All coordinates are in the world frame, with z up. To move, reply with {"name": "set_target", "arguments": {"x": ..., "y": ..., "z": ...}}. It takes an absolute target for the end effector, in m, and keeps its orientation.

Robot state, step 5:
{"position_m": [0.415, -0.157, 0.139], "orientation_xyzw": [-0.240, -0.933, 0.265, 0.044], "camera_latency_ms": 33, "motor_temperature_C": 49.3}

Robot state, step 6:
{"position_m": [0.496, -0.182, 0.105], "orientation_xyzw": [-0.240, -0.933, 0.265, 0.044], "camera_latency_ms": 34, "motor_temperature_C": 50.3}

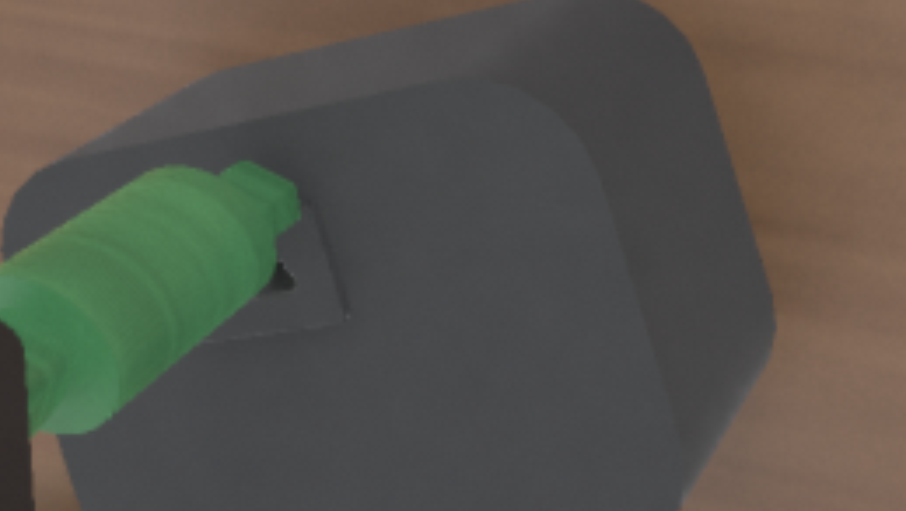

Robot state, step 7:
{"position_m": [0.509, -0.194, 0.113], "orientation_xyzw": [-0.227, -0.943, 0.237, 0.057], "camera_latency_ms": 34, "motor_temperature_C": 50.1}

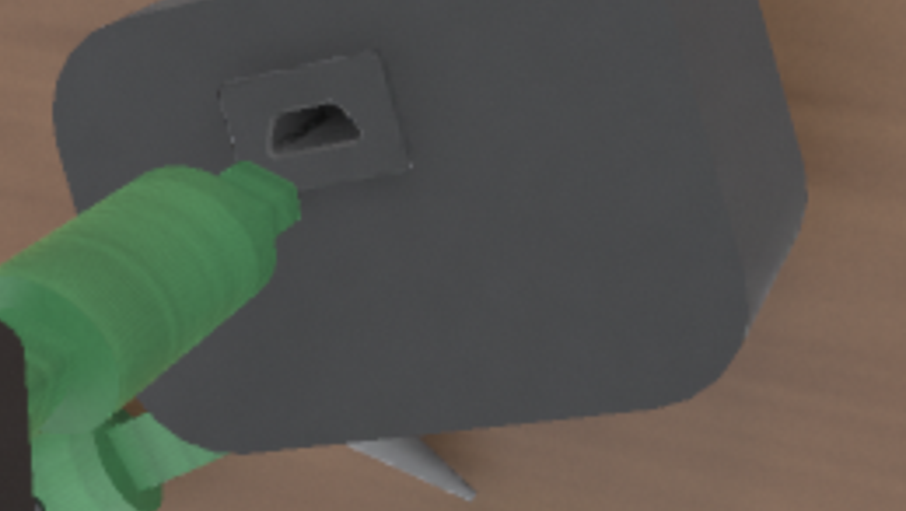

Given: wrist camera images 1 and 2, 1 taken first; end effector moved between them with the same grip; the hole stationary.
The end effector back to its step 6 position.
{"name": "set_target", "arguments": {"x": 0.496, "y": -0.182, "z": 0.105}}

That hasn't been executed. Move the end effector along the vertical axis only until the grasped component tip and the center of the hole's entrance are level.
{"name": "set_target", "arguments": {"x": 0.509, "y": -0.194, "z": 0.104}}
